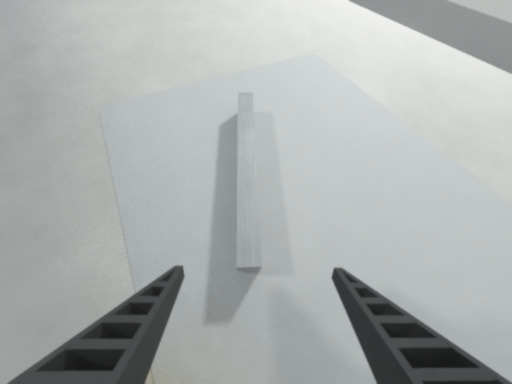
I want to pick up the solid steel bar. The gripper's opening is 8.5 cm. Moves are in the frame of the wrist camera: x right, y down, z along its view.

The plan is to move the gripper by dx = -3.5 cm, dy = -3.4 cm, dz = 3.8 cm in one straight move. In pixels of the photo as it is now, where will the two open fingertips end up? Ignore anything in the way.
[158, 205] and [267, 207]

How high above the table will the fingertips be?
4.2 cm

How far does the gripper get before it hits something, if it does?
All the way

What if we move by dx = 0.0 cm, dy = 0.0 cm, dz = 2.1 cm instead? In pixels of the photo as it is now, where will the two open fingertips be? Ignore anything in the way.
[196, 257] and [319, 259]

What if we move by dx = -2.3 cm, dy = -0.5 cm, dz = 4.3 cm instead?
[177, 241] and [282, 243]

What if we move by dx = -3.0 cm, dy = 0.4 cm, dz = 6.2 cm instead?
[177, 245] and [271, 247]

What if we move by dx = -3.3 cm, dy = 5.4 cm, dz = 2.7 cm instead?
[153, 330] and [271, 329]

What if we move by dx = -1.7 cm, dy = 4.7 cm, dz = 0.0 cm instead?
[152, 354] and [302, 353]

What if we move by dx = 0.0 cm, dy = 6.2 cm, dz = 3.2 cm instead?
[201, 335] and [314, 335]

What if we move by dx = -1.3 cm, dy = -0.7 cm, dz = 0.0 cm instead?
[161, 258] and [310, 260]
